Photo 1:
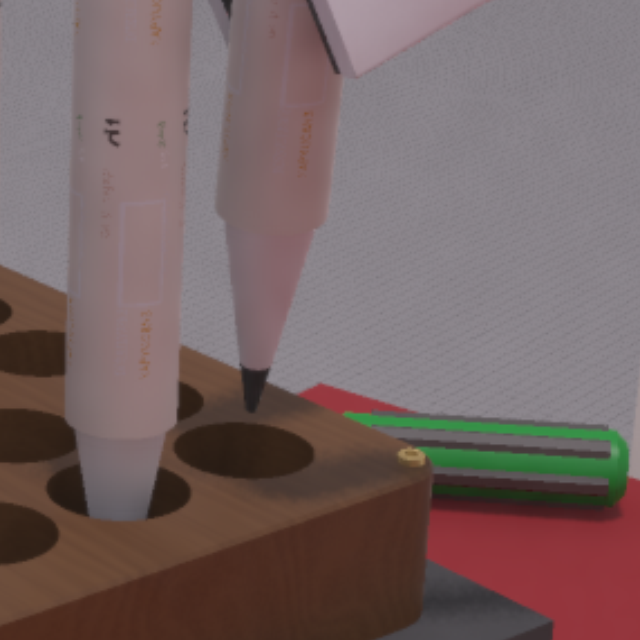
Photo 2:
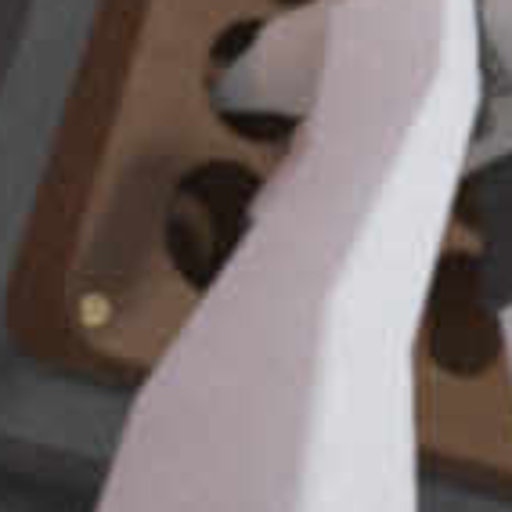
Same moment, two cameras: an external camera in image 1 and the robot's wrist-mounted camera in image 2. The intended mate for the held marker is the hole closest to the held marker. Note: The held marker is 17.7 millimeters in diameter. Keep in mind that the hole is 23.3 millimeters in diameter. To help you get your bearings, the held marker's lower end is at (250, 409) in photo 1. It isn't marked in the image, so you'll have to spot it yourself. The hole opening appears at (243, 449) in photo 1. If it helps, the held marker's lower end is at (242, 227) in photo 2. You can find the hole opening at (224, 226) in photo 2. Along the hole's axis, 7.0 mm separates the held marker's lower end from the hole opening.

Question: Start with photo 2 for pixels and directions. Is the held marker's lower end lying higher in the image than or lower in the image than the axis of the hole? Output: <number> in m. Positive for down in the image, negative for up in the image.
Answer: 0.001
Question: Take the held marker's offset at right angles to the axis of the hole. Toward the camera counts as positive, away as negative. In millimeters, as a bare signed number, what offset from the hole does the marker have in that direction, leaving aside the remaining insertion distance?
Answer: 1
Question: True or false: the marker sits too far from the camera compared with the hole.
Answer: False
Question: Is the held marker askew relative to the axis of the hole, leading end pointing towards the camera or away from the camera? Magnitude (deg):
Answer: away, 5 deg
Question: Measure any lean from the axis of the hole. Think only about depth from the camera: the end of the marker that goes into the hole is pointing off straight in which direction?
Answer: Away from the camera
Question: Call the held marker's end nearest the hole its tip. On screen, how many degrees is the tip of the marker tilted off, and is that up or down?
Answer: 8°, down
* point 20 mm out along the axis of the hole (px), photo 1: (249, 337)
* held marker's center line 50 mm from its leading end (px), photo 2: (387, 138)
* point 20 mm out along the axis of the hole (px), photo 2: (286, 212)
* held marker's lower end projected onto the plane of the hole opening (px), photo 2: (222, 232)
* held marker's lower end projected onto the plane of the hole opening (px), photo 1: (249, 448)
